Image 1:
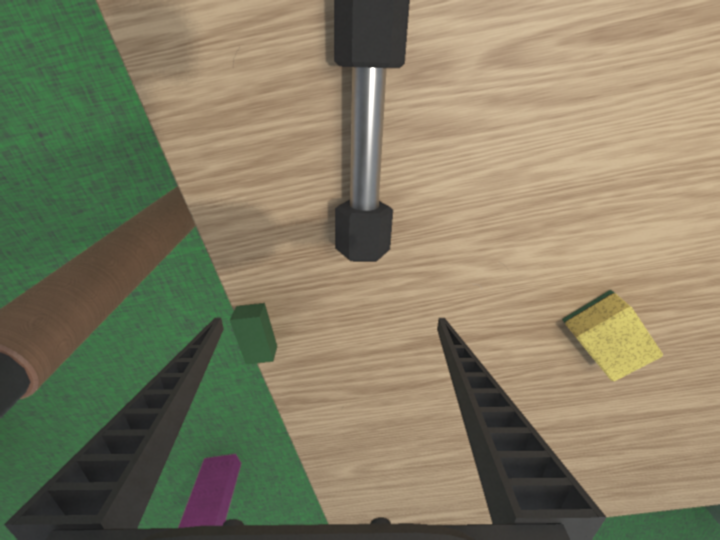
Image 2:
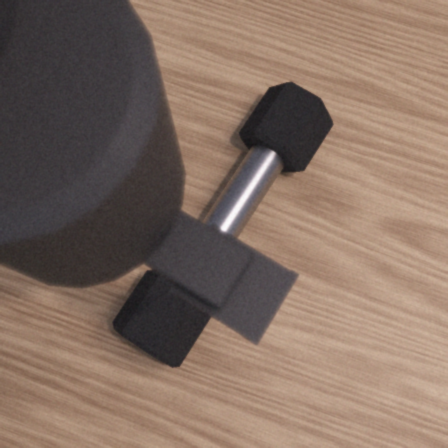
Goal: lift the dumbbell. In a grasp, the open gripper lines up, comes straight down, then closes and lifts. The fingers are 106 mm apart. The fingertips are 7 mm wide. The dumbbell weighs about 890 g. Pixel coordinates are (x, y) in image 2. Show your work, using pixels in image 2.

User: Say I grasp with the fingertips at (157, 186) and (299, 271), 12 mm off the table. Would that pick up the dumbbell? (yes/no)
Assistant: Way in: clear.
The fingers overlap it by 21 mm from their tips.
Width at the pads: 23 mm
Once gripped, the pads press on it head-on.
Weight: about 890 g
Center of mass: (226, 219), 2 mm horizontally from the middle of where it's gripped
The pads can hold that.
Answer: yes
